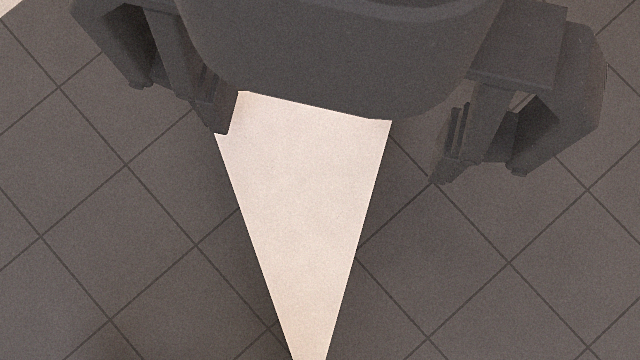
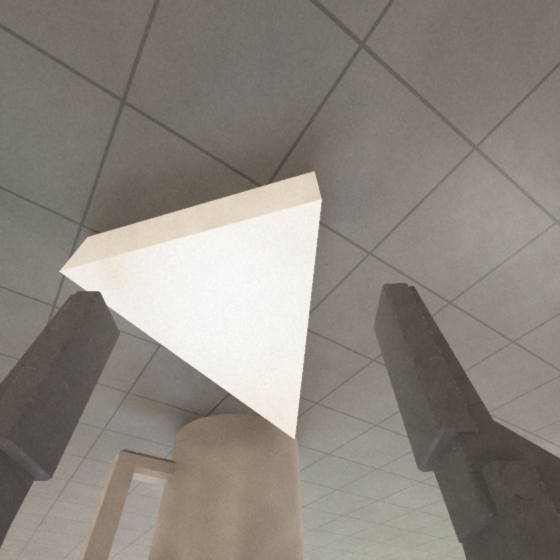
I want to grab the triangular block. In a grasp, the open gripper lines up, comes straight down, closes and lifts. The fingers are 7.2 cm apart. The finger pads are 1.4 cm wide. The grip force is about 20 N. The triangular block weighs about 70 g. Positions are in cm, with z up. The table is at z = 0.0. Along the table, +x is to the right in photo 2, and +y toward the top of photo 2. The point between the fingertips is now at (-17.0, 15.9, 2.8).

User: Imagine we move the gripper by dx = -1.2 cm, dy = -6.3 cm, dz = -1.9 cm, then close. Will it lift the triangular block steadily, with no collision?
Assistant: Yes.

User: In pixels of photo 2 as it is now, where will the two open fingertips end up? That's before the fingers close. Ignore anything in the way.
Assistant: (147, 386) and (313, 382)

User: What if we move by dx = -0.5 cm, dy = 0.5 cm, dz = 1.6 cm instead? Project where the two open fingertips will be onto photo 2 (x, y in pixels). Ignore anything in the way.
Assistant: (56, 346) and (377, 338)

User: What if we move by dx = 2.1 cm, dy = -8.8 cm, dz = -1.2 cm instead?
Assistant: (225, 430) and (381, 426)
